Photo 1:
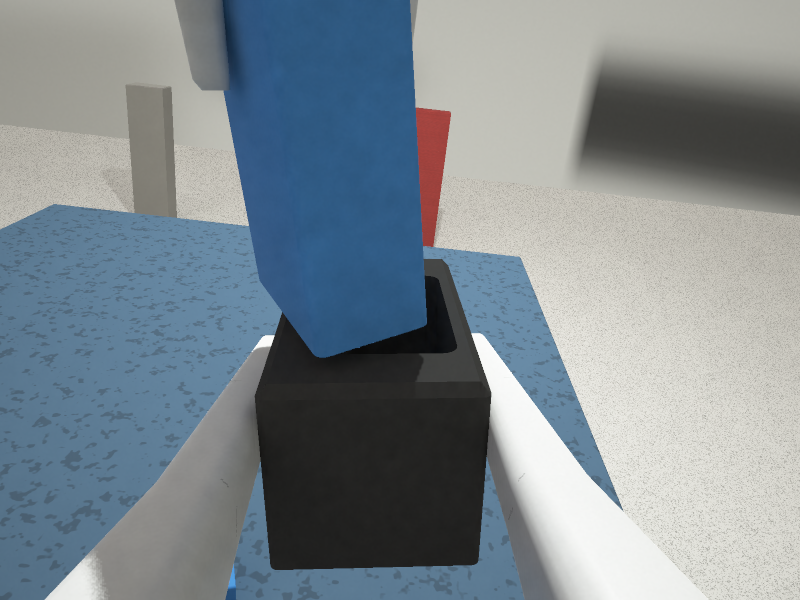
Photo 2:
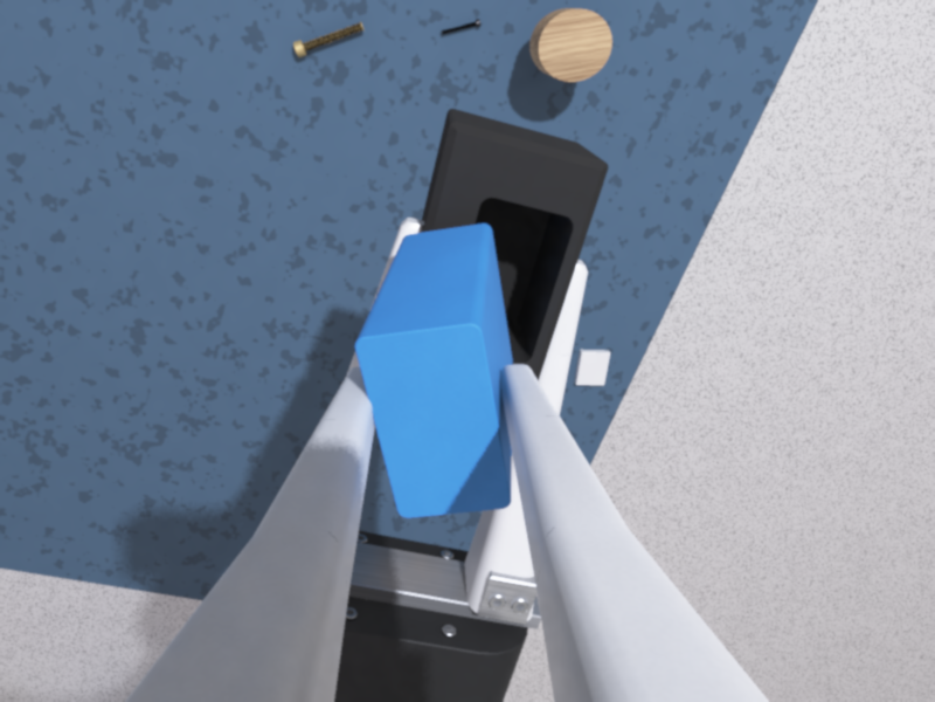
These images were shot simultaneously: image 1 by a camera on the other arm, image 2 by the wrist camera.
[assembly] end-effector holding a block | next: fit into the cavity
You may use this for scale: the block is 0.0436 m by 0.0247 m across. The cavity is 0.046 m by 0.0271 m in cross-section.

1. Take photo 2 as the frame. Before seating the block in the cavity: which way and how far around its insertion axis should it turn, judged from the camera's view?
clockwise 24°

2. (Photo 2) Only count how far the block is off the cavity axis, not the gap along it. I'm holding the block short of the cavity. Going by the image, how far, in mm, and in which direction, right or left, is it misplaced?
14.4 mm, left

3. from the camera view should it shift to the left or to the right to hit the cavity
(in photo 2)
to the right

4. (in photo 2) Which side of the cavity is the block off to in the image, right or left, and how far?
Left, 14.4 mm

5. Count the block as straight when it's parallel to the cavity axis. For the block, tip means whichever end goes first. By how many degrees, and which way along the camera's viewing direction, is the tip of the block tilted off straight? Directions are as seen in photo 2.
2° toward the camera

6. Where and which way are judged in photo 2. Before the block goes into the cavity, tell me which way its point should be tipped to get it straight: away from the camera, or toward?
Away

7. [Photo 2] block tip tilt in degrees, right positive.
6

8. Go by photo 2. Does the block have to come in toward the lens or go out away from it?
in

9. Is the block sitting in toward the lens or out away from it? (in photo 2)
out

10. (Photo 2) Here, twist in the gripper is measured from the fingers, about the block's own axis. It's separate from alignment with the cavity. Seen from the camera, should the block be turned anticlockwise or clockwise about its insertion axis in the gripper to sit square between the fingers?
Clockwise

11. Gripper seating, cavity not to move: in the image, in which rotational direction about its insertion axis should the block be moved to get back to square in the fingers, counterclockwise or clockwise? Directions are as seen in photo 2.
Clockwise
